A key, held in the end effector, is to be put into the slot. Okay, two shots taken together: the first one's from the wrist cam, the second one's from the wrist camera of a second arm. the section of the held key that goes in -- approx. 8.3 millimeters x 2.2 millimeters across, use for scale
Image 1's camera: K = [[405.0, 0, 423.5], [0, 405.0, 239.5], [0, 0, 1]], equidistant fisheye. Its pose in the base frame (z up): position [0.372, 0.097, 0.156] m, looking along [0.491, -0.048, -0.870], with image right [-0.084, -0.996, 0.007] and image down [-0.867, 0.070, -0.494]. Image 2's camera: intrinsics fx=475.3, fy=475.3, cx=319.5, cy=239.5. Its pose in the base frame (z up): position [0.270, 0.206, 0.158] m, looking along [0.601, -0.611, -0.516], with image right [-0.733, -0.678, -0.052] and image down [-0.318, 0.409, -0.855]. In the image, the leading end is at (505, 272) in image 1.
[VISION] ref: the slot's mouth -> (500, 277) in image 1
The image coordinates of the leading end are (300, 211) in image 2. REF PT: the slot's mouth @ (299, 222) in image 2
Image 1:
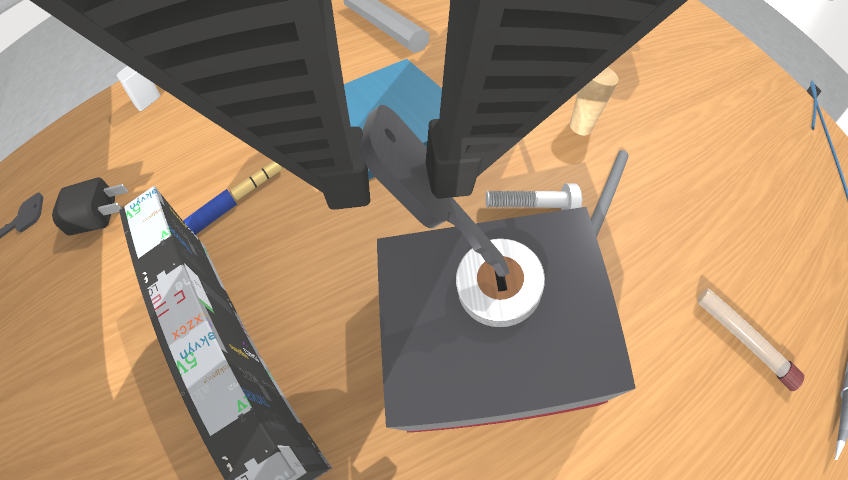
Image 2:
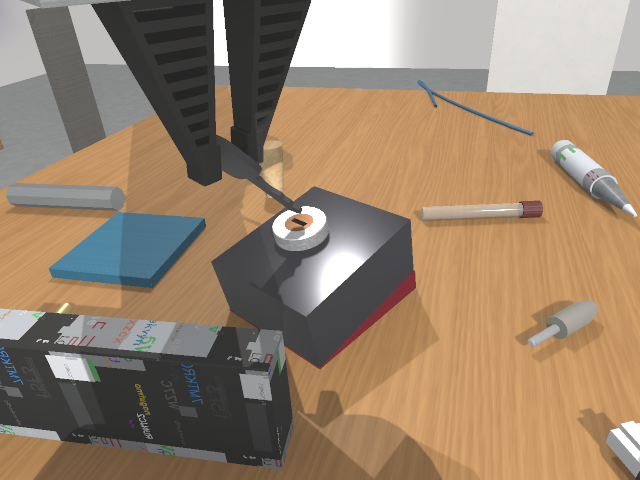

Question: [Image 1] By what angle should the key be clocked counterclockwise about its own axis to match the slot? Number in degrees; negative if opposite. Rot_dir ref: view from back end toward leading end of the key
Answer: -2
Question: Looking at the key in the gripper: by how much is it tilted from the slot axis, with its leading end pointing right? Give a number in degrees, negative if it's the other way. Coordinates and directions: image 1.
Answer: 32
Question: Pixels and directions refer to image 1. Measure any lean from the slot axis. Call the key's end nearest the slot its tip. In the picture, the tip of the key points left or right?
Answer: right
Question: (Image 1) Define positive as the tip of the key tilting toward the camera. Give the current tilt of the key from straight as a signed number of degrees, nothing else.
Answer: 15
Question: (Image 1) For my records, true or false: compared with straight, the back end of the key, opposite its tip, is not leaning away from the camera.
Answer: False
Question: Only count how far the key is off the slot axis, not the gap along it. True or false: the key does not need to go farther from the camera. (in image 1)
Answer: False
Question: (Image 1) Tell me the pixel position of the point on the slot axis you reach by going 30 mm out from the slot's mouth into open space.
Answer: (501, 227)
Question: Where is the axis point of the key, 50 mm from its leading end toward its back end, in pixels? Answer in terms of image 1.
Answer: (390, 145)
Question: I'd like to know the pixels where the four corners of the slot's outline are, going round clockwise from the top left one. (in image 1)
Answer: (493, 264), (502, 263), (507, 290), (498, 291)
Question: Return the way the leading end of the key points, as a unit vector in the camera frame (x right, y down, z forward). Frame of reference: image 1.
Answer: [0.62, 0.61, 0.50]
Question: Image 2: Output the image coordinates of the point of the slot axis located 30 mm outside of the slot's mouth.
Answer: (286, 168)
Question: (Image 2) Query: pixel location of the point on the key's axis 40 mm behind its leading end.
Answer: (234, 163)
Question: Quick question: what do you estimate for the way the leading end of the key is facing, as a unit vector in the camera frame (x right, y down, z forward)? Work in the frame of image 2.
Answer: [0.68, 0.49, 0.54]
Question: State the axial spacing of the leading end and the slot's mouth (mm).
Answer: 5.9 mm
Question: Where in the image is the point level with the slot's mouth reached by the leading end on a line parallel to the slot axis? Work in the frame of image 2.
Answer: (302, 221)
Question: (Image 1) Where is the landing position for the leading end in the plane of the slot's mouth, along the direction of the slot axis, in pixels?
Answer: (505, 279)
